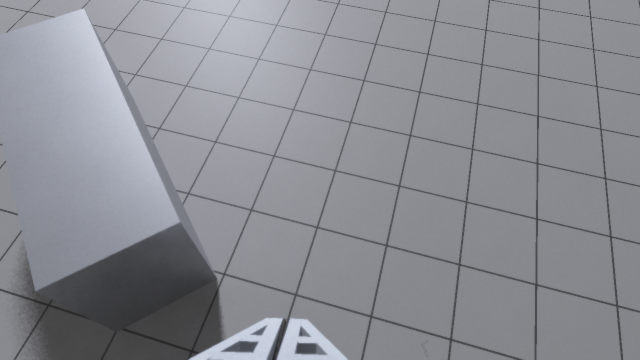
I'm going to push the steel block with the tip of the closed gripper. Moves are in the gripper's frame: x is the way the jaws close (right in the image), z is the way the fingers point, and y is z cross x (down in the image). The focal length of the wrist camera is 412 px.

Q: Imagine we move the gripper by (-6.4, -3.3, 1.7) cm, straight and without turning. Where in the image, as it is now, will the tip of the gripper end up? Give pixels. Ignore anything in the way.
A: (92, 207)

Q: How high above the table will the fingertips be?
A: 1.2 cm

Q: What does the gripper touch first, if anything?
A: The steel block
